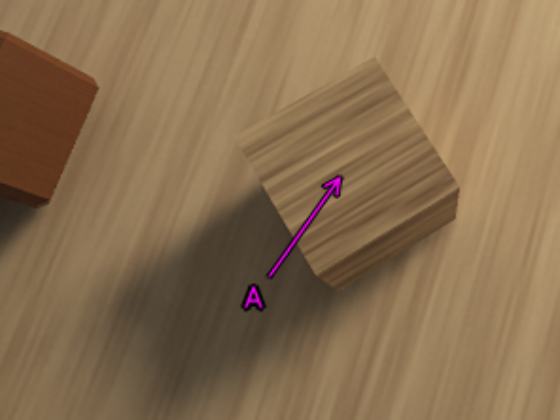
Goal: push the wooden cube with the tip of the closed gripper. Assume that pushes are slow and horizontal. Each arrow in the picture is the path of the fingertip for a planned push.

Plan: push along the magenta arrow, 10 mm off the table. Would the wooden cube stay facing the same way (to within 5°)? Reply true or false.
false
